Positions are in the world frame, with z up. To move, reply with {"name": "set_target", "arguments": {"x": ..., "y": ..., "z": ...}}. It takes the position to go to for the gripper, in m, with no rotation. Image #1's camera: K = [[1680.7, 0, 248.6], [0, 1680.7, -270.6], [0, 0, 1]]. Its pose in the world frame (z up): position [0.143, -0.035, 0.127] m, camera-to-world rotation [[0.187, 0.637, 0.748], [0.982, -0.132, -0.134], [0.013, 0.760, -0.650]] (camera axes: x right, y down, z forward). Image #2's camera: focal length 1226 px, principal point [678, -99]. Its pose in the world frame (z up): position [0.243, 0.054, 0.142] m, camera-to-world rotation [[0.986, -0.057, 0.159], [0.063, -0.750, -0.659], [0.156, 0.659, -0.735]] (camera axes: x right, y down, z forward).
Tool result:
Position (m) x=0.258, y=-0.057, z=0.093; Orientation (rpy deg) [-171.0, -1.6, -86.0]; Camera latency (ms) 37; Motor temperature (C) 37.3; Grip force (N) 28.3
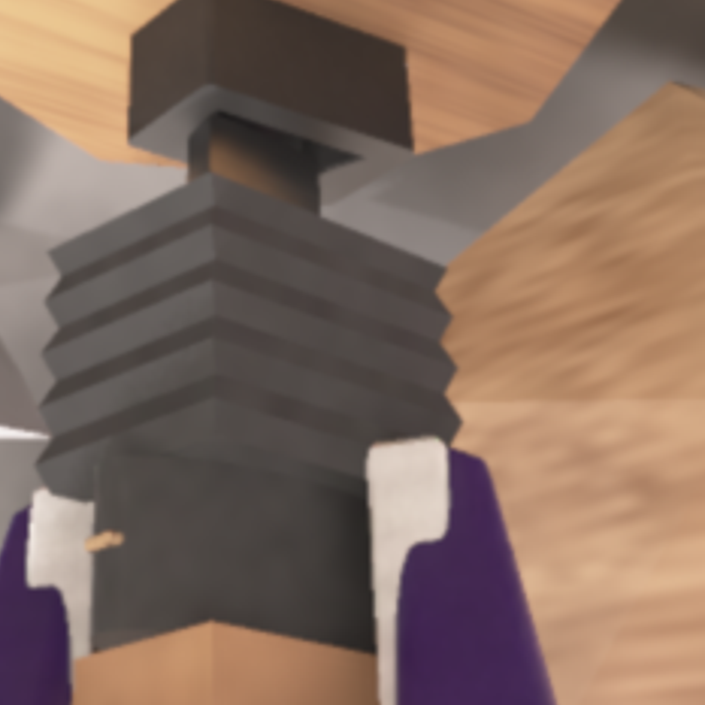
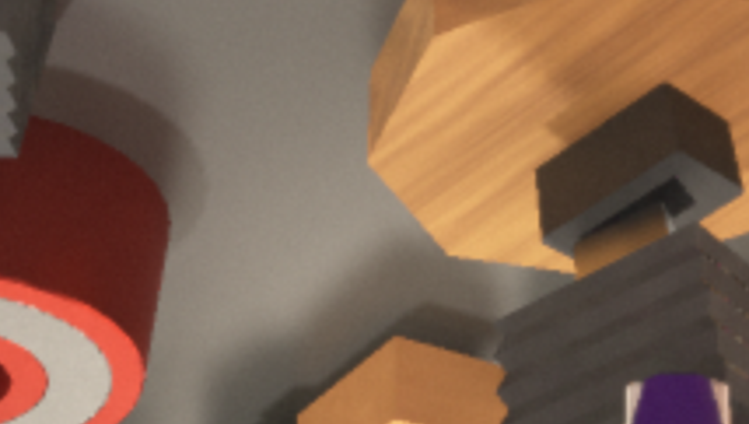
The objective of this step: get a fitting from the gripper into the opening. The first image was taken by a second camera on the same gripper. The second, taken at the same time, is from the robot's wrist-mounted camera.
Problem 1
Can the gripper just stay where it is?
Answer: {"name": "set_target", "arguments": {"x": 0.258, "y": -0.057, "z": 0.093}}

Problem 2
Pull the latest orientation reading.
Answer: [-171.0, -1.6, -86.0]
